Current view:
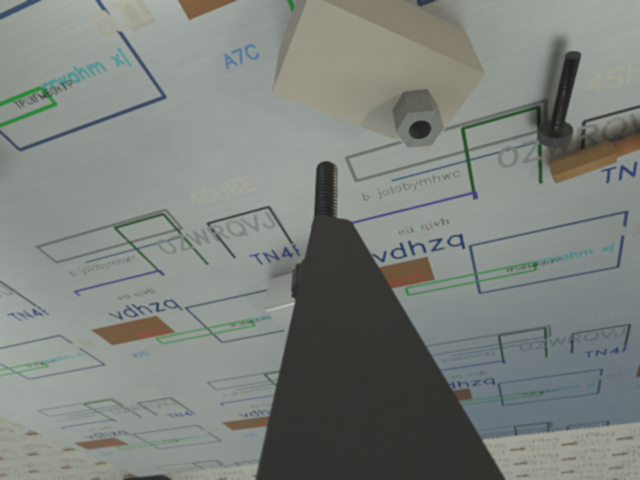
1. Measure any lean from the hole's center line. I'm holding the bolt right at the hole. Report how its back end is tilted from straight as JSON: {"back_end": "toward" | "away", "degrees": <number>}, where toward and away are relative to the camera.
{"back_end": "away", "degrees": 3}
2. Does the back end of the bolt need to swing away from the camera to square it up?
No
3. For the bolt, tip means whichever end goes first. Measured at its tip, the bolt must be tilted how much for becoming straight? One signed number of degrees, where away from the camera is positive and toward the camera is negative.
+3°
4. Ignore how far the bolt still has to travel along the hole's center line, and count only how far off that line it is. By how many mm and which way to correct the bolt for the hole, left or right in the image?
25 mm right
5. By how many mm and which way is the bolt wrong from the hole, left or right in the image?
25 mm left
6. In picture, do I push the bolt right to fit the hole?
Yes
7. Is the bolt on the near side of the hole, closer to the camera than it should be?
Yes
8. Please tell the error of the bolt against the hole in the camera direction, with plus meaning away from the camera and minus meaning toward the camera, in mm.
-15 mm
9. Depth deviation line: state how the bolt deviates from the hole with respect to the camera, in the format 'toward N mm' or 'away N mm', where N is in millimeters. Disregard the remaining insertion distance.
toward 15 mm
